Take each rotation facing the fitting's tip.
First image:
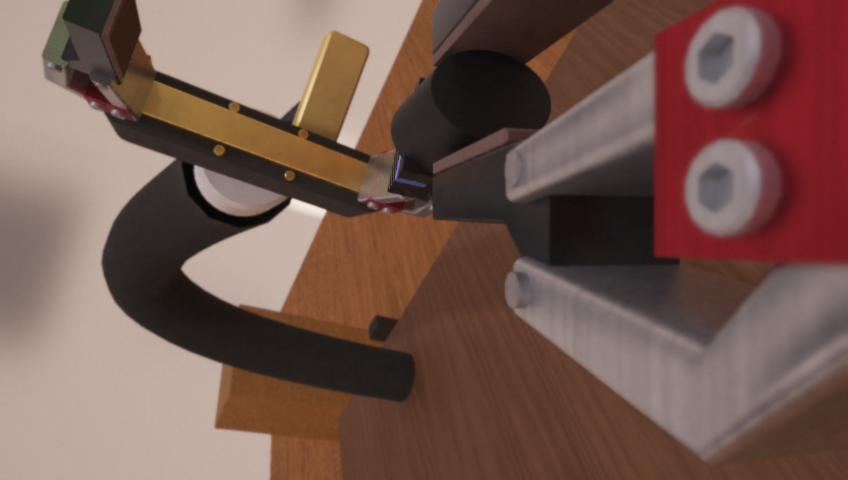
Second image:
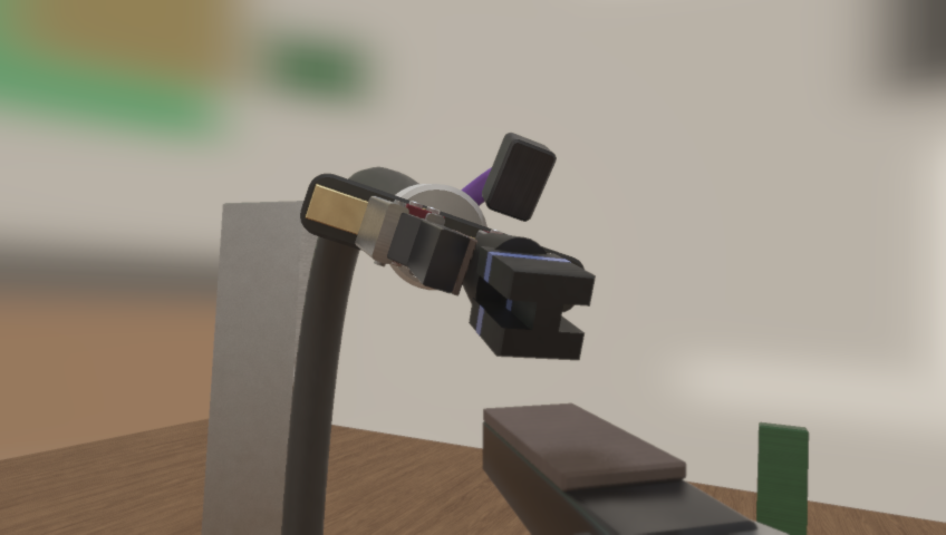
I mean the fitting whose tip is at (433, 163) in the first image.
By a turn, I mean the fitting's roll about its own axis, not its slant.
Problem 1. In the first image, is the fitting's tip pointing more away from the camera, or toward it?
away

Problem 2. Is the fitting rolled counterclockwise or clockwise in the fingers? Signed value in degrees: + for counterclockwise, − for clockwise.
12
